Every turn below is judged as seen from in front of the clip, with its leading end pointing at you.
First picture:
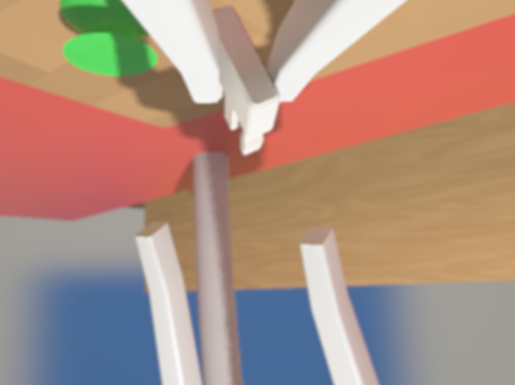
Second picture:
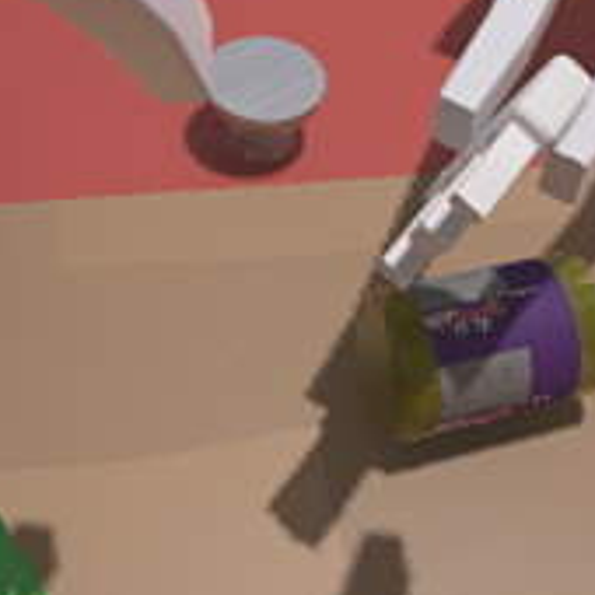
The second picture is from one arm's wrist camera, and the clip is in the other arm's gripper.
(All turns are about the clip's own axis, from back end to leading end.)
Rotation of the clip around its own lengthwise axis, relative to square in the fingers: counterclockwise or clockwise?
Clockwise
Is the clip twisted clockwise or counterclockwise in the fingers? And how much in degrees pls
23° clockwise
